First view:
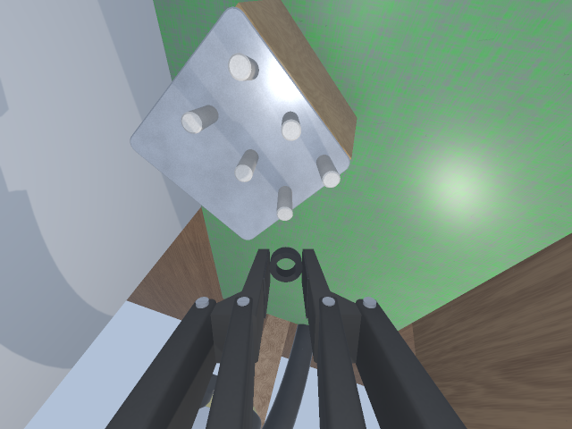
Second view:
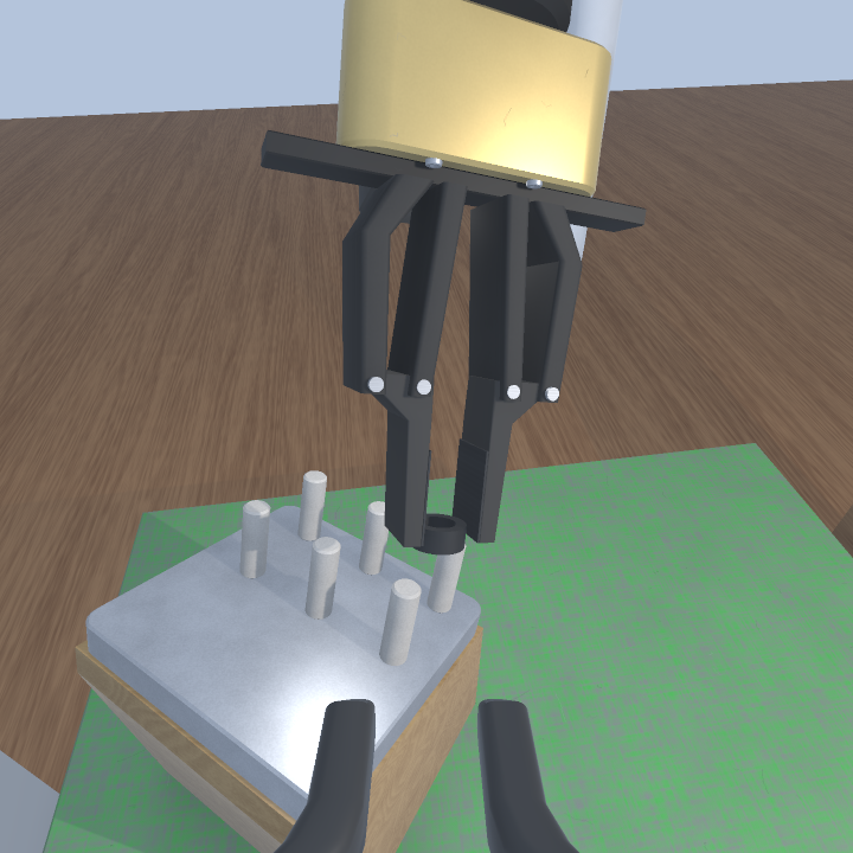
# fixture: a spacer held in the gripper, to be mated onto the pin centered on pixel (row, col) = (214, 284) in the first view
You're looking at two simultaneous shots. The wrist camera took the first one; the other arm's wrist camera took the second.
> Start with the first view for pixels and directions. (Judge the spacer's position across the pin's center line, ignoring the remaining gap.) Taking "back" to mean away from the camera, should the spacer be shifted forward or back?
forward
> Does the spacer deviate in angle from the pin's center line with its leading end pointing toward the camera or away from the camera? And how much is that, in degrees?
Away, 16°
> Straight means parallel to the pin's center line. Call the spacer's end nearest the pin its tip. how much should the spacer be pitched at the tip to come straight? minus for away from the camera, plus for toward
+16°
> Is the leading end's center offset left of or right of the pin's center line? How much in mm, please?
Right, 1 mm
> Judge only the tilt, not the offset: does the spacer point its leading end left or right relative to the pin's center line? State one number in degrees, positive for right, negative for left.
0
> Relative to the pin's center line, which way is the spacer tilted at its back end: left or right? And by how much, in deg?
0°
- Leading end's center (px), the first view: (286, 261)
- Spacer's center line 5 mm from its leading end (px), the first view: (286, 265)
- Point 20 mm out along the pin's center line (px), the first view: (284, 231)
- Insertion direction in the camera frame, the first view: [0.01, -0.53, 0.85]
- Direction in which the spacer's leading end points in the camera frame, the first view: [0.00, -0.27, 0.96]
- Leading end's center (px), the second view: (436, 544)
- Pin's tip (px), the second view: (406, 587)
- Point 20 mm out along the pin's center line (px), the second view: (415, 545)
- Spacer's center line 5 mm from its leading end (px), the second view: (437, 531)
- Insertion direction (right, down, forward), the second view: [-0.17, 0.90, 0.40]
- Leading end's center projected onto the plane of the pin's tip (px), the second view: (421, 613)
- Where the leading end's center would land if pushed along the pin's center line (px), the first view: (286, 231)
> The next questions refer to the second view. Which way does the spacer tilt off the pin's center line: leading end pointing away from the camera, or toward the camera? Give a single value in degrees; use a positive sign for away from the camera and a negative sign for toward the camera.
-15
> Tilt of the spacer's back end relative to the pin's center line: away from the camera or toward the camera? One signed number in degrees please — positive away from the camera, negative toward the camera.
15
